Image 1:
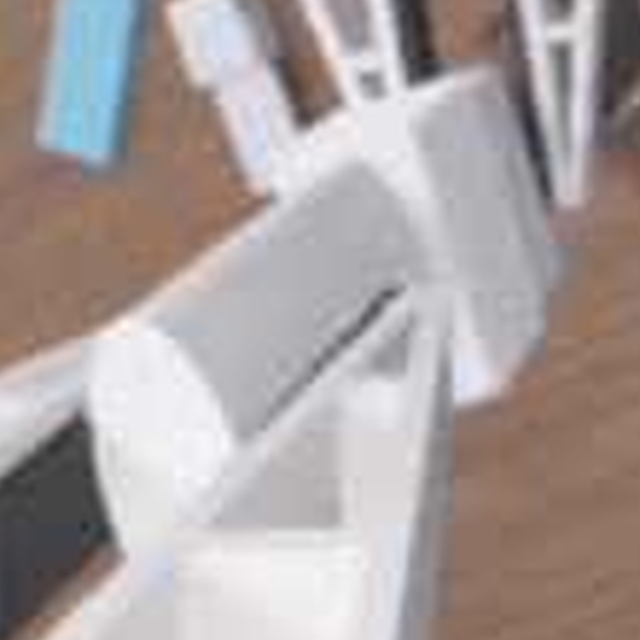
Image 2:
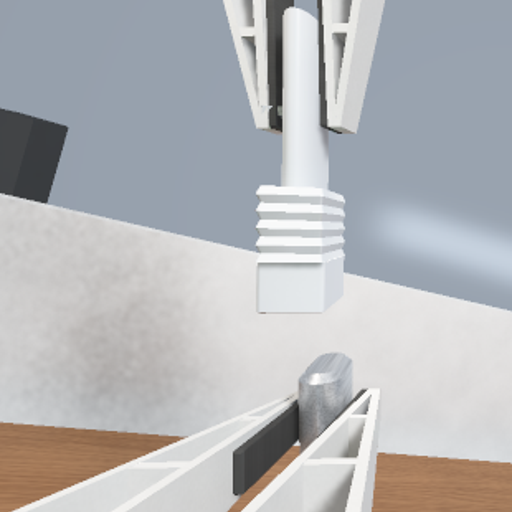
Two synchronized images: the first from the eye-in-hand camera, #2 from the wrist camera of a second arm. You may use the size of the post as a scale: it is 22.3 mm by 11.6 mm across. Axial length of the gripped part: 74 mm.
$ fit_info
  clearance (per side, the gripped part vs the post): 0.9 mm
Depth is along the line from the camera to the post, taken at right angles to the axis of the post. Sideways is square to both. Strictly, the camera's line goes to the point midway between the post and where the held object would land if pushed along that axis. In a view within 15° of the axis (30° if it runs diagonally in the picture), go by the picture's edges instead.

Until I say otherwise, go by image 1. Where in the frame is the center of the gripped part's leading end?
(468, 188)
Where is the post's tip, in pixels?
(461, 167)
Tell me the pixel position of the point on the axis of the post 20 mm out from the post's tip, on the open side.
(417, 212)
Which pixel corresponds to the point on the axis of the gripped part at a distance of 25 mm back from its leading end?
(401, 259)
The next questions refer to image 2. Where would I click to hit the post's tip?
(326, 362)
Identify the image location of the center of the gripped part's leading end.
(305, 303)
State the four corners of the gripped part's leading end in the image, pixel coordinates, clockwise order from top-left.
(255, 313), (289, 296), (344, 296), (323, 313)
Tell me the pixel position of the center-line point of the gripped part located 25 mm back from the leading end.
(306, 212)
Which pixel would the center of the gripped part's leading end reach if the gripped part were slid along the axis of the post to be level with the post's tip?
(306, 363)
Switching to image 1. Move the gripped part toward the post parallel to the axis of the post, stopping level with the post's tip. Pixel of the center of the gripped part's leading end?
(501, 153)
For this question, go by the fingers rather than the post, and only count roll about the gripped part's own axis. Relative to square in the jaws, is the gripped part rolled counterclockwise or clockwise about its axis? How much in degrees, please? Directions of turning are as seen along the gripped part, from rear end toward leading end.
15.8° counterclockwise
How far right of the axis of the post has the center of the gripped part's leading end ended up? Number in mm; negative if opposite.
5
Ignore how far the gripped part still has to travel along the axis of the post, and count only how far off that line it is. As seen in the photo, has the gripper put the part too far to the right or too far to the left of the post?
It has put it too far to the right.
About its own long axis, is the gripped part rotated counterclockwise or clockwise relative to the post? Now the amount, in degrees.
0.8° counterclockwise
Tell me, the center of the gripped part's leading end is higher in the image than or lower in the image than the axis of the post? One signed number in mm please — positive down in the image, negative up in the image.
-2
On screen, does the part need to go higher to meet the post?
No
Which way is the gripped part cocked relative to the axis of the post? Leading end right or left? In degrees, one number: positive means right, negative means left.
1.4
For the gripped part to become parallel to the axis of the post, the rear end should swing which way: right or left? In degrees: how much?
1.4° right
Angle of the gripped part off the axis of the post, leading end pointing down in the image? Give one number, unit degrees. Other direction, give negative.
-1.0
